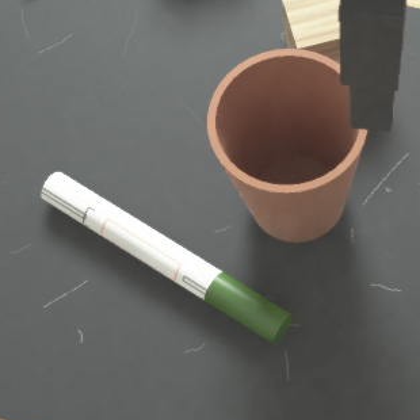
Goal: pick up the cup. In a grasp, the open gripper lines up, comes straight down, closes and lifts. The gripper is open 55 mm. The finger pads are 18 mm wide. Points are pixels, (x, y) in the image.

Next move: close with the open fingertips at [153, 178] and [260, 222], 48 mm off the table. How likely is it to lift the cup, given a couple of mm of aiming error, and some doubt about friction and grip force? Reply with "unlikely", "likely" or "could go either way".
unlikely
